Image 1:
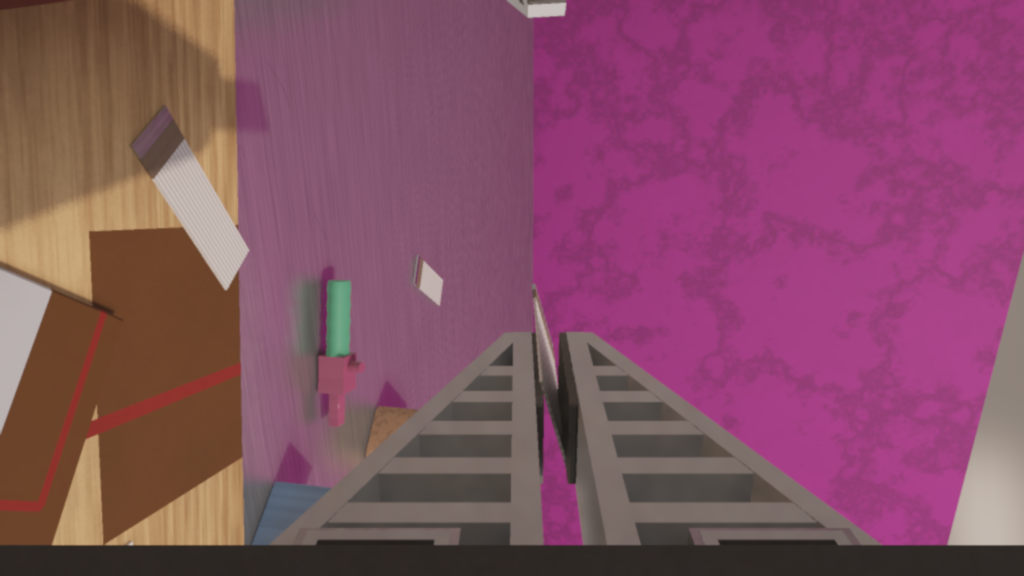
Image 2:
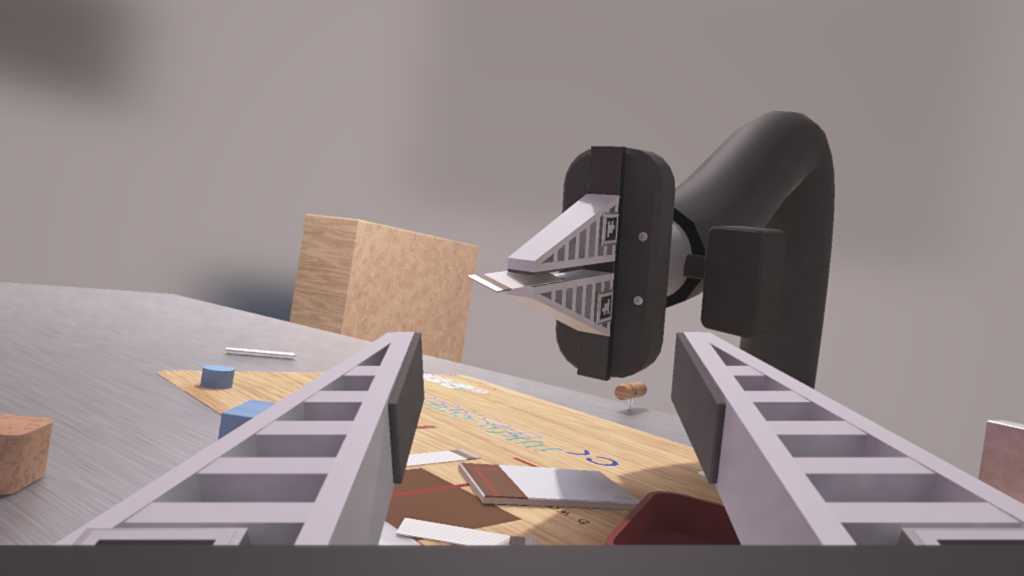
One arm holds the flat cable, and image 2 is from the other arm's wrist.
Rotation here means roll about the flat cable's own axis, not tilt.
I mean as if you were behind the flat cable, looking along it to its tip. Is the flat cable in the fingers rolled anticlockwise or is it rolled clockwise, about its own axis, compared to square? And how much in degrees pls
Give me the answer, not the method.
Anticlockwise, 16°
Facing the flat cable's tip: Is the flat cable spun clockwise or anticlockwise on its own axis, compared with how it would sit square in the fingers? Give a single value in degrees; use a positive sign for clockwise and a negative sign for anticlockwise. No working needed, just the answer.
16
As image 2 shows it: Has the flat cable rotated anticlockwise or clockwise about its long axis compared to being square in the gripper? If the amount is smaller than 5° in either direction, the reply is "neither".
Clockwise
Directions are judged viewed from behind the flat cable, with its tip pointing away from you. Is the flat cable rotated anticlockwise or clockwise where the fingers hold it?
Anticlockwise
